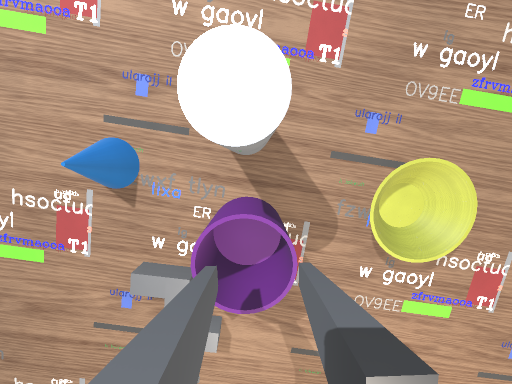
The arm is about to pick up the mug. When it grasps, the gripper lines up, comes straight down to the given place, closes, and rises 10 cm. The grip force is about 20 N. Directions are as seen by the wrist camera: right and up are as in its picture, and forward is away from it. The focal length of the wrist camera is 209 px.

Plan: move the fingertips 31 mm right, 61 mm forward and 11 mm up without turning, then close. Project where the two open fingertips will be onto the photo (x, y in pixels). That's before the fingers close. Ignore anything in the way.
[262, 238] and [318, 236]

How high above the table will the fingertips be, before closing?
47 mm

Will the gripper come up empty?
No

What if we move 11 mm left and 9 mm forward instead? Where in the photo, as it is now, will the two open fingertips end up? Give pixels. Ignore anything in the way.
[204, 271] and [280, 269]

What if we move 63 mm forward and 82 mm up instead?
[229, 164] and [285, 162]
